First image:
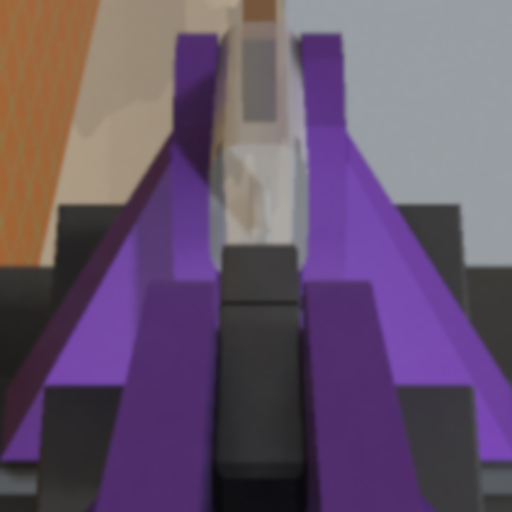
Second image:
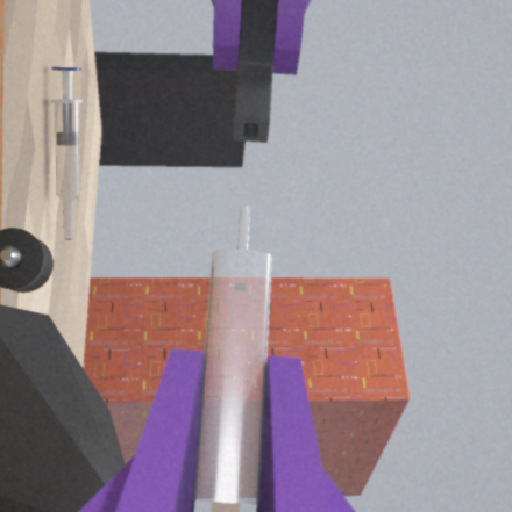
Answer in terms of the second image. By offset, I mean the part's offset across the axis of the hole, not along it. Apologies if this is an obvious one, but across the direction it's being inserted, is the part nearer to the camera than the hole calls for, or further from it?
nearer
